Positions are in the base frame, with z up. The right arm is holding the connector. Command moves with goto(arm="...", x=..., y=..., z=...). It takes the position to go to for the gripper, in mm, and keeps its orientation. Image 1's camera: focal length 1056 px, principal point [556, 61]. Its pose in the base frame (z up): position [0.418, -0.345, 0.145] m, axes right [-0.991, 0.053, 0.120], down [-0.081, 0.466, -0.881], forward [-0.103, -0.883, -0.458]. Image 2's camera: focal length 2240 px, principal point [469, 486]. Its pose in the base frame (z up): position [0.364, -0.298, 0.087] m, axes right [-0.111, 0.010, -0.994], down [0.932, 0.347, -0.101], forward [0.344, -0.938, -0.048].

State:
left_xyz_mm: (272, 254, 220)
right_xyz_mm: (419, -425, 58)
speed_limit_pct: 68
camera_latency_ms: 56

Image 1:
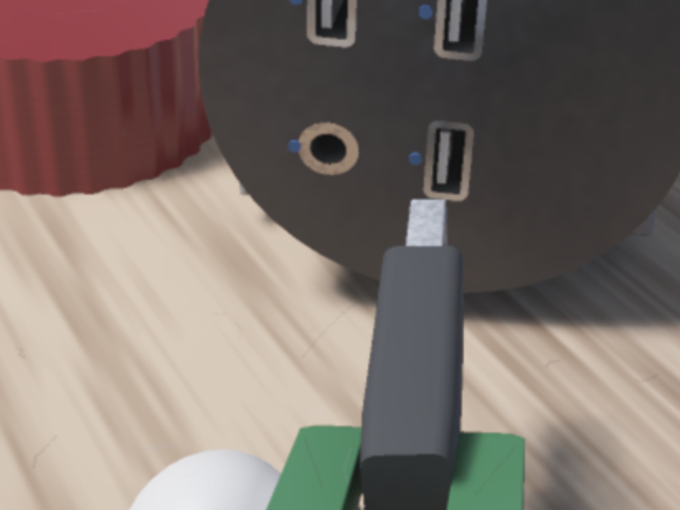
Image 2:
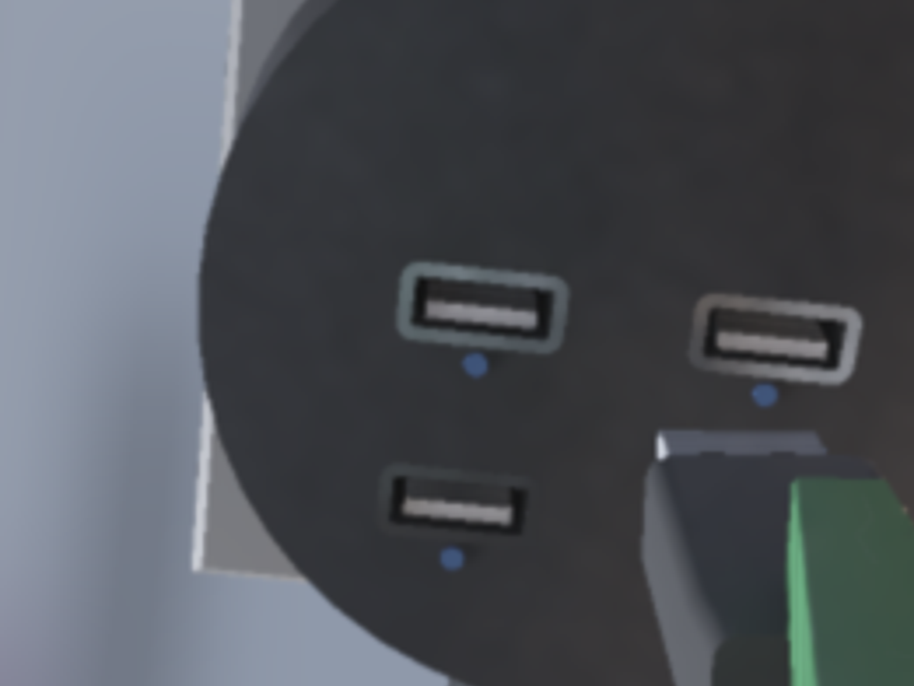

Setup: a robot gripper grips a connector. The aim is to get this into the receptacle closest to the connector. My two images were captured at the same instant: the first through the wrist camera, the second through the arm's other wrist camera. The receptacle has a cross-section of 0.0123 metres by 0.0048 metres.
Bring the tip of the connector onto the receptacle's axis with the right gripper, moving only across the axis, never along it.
goto(arm="right", x=419, y=-425, z=51)
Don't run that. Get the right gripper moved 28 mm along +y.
goto(arm="right", x=419, y=-397, z=58)
